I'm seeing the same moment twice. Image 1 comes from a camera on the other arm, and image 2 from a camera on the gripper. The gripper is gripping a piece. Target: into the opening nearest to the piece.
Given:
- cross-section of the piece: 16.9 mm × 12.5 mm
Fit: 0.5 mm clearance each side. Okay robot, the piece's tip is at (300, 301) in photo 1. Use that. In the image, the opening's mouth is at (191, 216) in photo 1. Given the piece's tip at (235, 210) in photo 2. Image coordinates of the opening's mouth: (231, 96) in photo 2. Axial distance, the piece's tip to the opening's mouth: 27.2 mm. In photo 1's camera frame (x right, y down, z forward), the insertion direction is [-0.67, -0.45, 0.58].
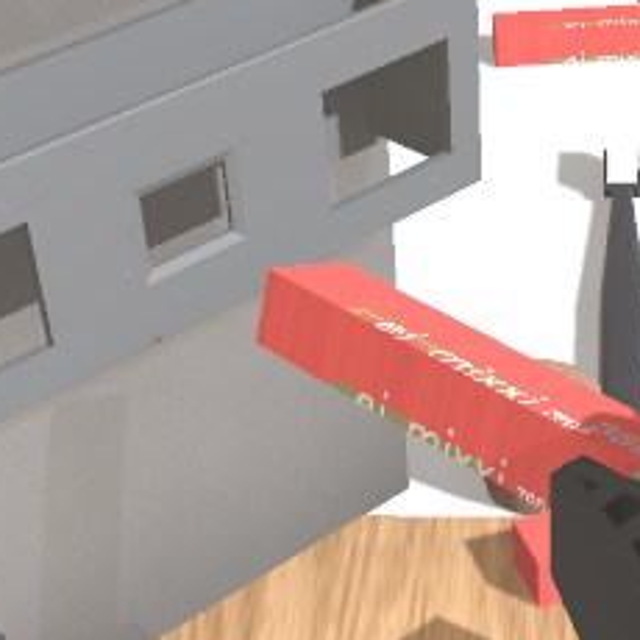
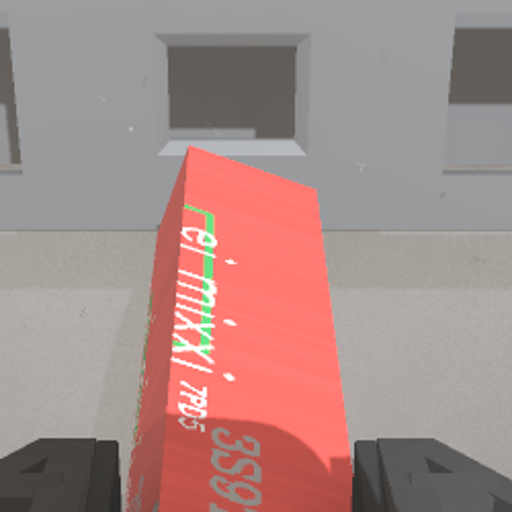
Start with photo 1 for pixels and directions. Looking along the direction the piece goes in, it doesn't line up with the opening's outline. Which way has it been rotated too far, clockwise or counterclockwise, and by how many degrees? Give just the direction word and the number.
clockwise 20
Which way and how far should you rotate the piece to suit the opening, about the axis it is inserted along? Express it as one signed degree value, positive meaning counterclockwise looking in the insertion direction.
+20°
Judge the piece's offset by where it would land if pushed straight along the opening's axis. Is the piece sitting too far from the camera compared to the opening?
Yes
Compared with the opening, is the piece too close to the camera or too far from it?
Too far
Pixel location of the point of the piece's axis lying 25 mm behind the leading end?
(404, 358)
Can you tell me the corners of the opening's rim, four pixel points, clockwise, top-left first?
(142, 199), (228, 161), (237, 232), (154, 271)
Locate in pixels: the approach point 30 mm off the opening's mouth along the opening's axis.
(305, 277)
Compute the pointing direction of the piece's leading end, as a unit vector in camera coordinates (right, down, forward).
[-0.67, -0.45, 0.58]
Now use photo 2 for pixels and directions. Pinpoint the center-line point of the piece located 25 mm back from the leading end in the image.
(235, 298)
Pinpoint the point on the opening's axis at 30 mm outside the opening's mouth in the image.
(231, 174)
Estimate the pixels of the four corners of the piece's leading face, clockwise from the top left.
(188, 143), (316, 188), (280, 274), (157, 232)
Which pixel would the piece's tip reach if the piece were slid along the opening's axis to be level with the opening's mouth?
(236, 137)
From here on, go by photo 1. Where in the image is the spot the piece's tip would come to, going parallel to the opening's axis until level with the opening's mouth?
(198, 245)
